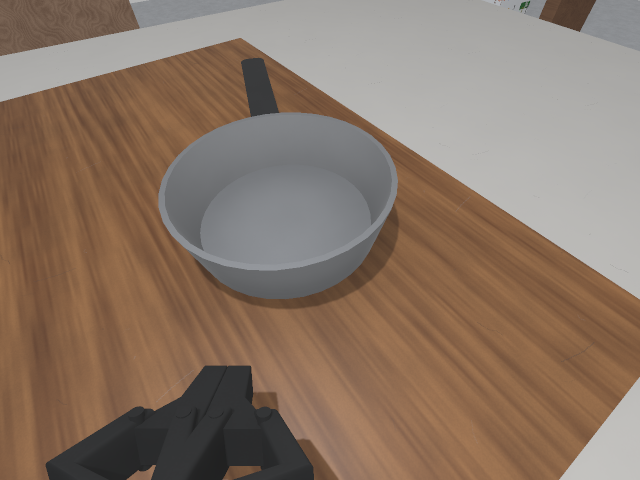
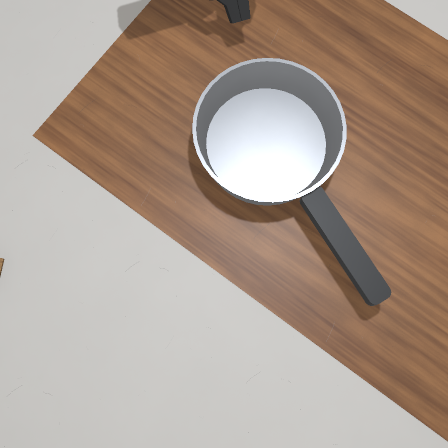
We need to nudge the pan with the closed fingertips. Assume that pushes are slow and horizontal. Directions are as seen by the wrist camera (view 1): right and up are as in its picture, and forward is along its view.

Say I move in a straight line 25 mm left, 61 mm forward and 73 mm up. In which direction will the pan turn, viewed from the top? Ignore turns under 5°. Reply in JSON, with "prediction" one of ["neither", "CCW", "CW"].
{"prediction": "CW"}

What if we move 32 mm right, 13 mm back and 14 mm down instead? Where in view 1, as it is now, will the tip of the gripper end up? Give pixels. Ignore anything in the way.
[307, 433]

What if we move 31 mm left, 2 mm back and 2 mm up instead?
[150, 378]
